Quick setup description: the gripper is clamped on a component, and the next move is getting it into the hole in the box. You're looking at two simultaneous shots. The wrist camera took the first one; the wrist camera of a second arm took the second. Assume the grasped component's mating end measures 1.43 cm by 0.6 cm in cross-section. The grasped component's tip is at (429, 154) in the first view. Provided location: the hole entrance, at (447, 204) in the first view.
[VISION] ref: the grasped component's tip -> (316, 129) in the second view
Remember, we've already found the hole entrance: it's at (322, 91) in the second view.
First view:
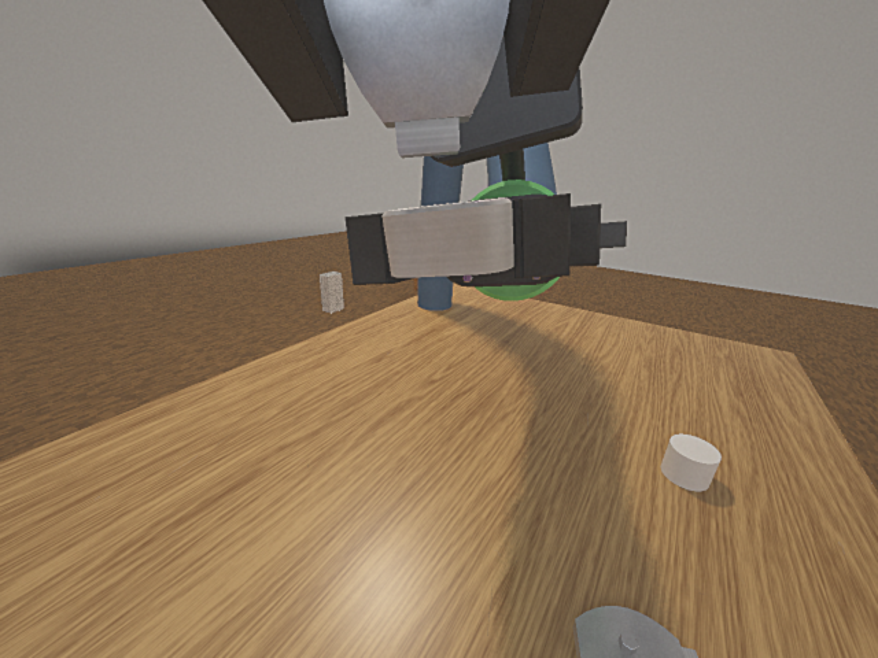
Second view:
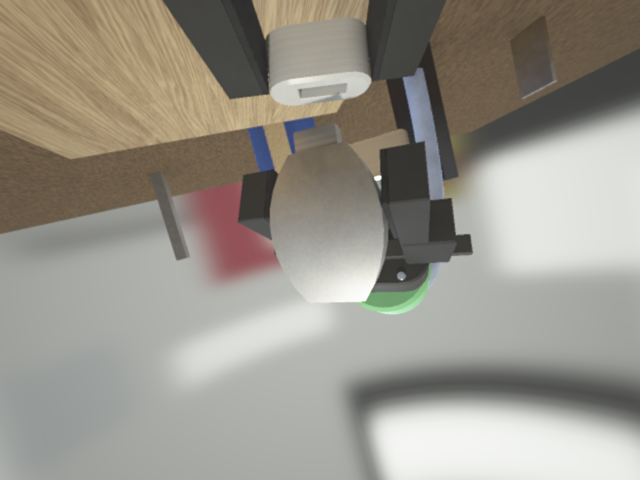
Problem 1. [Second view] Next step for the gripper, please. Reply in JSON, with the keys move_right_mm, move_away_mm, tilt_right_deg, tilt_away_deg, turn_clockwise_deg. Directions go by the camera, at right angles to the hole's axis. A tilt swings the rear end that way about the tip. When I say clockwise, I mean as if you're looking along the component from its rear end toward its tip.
{"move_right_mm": 3.3, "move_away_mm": -0.2, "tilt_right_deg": -2, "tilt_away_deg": 1, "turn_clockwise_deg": 17}
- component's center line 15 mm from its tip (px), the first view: (423, 80)
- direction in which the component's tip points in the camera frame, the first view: [0.07, 0.94, 0.34]
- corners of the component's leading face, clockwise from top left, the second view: (294, 132), (333, 121), (338, 127), (301, 137)
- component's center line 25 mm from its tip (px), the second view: (326, 205)
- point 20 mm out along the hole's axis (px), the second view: (329, 154)
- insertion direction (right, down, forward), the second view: [-0.10, -0.99, -0.08]
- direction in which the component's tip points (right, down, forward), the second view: [-0.13, -0.99, -0.06]
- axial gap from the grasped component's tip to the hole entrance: 12 mm
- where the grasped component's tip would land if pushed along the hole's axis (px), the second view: (312, 93)
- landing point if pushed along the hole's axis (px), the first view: (434, 205)
